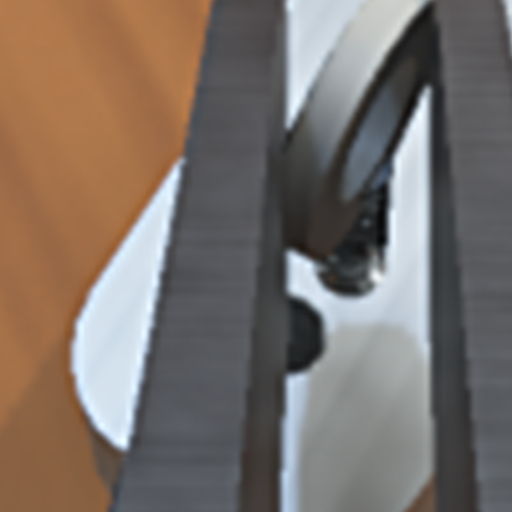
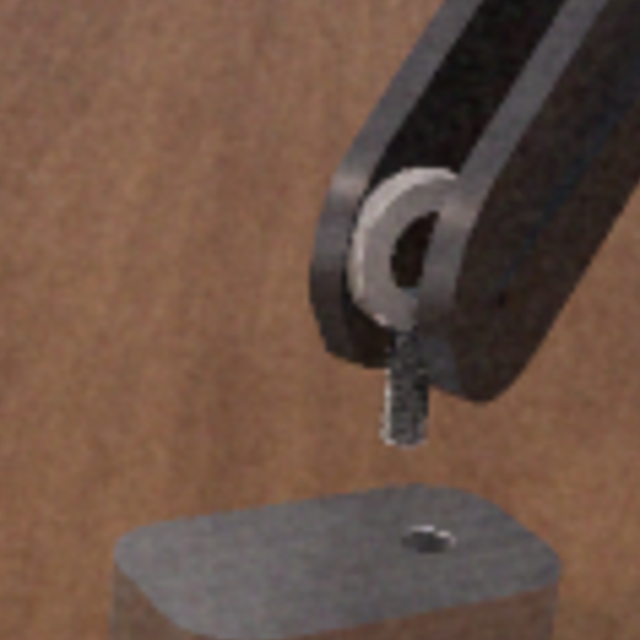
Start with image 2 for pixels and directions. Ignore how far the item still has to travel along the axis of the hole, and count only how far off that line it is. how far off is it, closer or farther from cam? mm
farther, 1.4 mm

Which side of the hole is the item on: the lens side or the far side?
the far side

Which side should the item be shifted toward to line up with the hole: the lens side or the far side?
the lens side

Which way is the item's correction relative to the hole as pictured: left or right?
Right

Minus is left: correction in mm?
3.3 mm
